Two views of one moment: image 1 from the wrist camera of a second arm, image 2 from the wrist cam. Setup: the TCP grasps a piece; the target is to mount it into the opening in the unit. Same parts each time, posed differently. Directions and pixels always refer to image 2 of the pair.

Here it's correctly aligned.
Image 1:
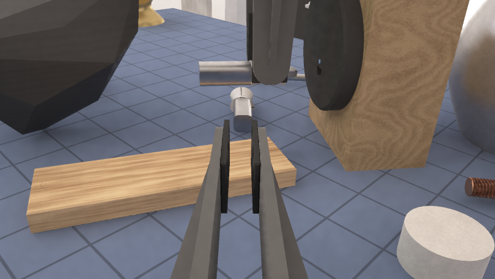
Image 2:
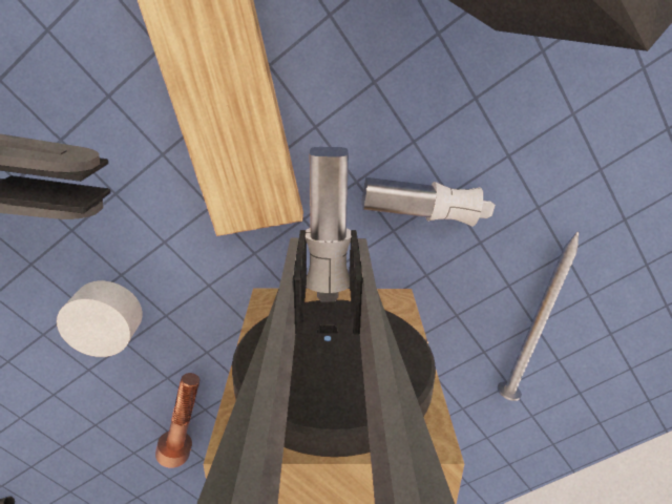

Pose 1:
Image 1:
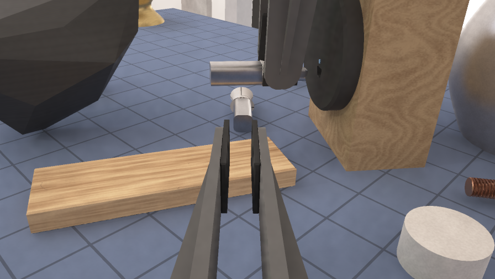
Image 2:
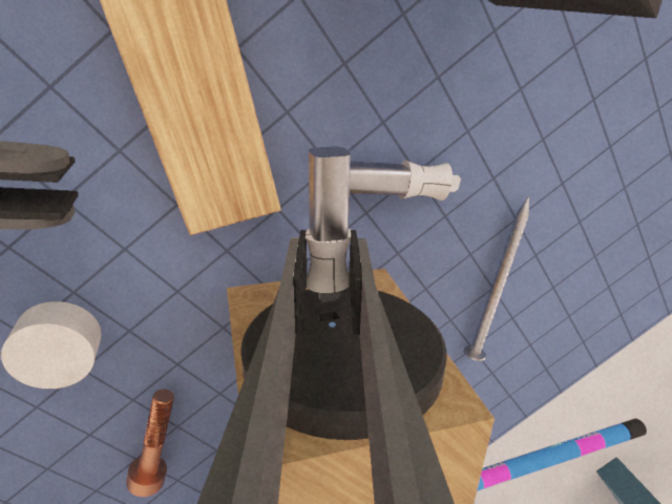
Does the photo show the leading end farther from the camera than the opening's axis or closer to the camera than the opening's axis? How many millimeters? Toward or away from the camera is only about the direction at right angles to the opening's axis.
0 mm
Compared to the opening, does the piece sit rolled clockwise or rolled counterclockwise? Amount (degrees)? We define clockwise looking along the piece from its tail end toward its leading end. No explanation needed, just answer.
0°

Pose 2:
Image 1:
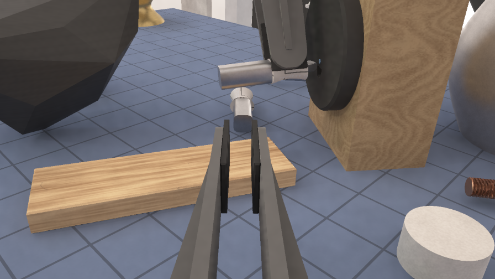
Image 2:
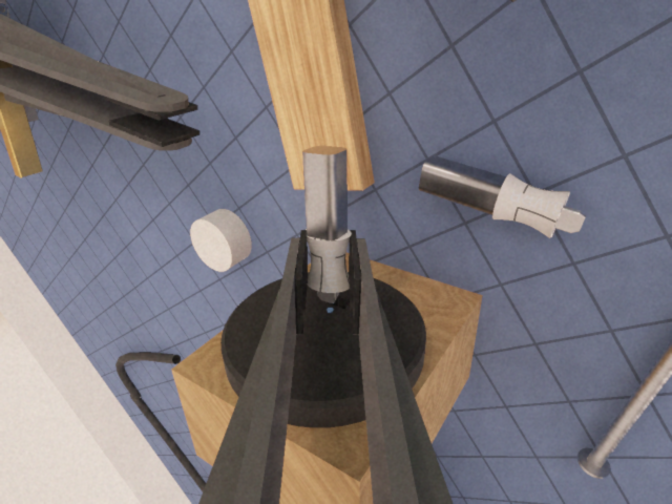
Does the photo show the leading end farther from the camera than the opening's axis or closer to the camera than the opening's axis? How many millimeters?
Closer, 2 mm
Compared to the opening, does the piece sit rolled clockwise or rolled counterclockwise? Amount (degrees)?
Counterclockwise, 5°

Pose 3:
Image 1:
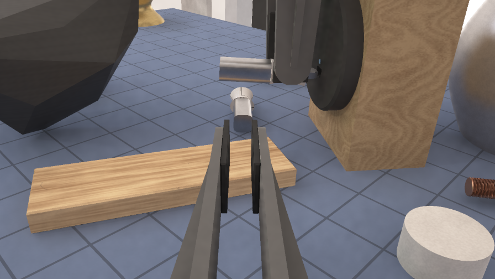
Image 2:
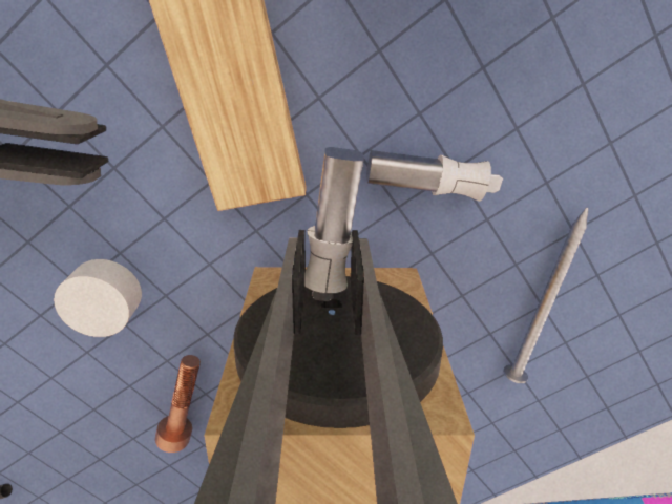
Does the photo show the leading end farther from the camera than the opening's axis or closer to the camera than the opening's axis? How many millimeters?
0 mm
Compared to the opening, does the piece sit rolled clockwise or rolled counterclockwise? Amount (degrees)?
0°

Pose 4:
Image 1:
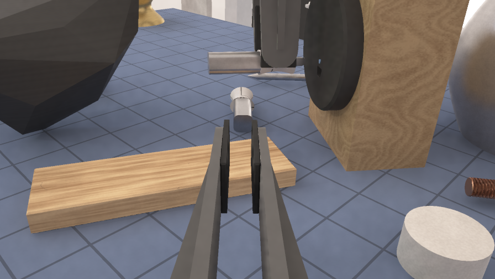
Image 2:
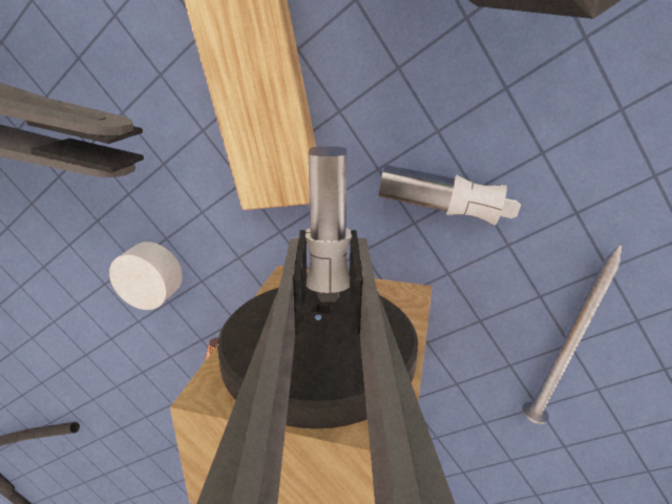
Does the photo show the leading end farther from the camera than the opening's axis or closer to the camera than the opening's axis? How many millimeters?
Closer, 5 mm
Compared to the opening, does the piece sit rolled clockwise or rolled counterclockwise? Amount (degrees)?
Counterclockwise, 15°

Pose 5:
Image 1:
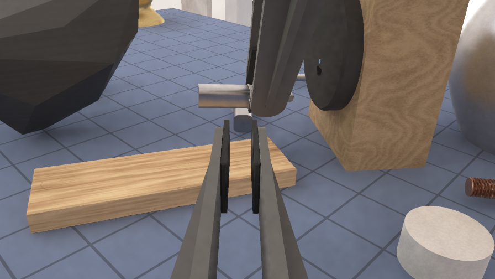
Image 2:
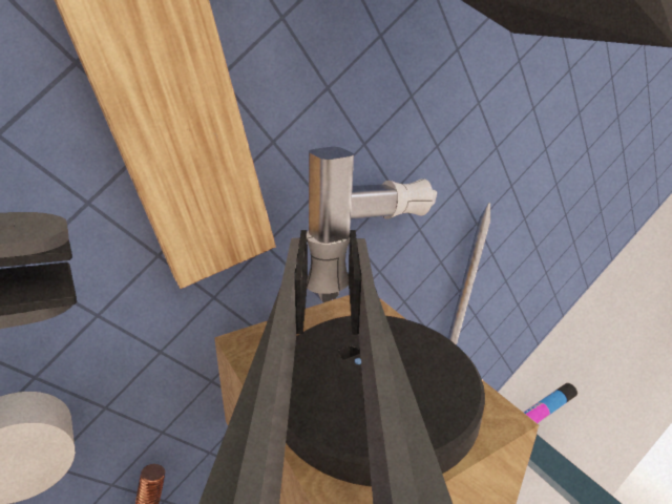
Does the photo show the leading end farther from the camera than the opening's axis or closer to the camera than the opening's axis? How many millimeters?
Farther, 10 mm
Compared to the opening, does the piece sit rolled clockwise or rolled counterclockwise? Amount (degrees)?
Counterclockwise, 1°
